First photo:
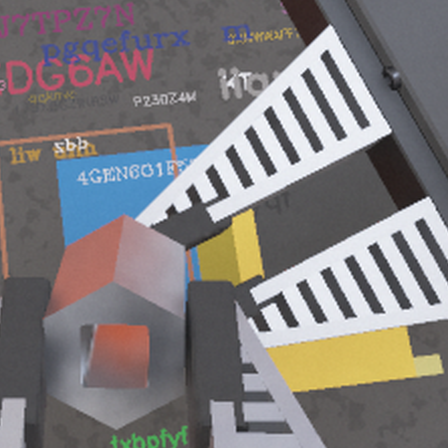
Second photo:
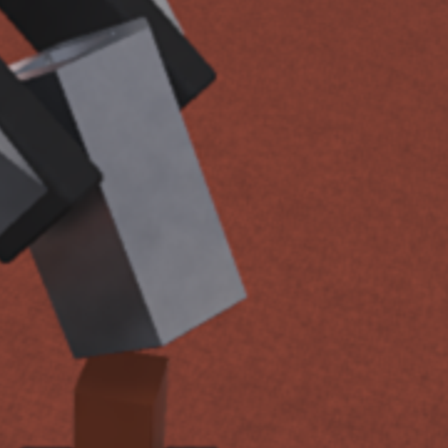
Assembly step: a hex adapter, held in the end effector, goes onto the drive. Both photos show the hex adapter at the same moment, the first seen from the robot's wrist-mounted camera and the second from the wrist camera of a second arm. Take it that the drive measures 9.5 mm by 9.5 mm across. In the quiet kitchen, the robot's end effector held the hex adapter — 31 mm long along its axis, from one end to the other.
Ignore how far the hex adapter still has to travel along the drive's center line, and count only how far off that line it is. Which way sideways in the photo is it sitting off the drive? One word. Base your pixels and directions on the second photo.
right
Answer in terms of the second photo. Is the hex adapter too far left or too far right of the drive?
right
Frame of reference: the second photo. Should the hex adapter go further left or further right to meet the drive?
left
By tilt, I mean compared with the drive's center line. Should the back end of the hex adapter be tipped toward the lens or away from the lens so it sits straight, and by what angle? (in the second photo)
Toward the lens, 16°
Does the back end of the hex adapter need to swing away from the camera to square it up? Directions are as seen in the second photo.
No
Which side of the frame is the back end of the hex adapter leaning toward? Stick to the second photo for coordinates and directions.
Left
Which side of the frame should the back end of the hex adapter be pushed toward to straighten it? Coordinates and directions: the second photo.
Right
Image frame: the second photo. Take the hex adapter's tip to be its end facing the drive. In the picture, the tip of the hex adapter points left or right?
right
